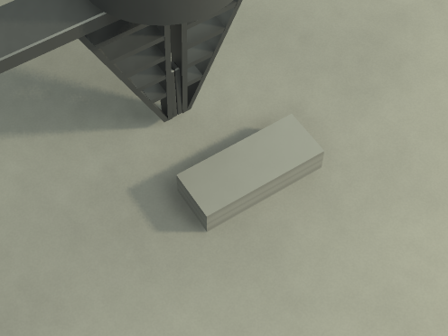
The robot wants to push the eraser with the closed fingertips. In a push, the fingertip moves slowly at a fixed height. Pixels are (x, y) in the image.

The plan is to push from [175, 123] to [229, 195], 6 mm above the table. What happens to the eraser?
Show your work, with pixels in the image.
In the image, it goes mostly down.
The center of mass is at [250, 171].
The push's line passes left of the center of mass.
Pushing down, left of the center of mass, turns it counterclockwise.
Answer: It slides, and turns counterclockwise by about 30° (seen from above).
